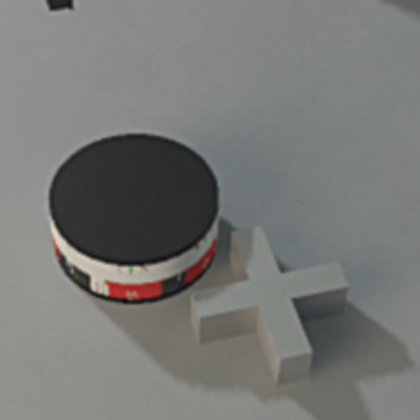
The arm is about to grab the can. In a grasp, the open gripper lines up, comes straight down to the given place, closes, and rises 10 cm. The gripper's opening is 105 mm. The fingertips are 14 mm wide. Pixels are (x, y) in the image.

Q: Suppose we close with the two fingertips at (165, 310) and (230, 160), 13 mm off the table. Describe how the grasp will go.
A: It slips out as the fingers close.
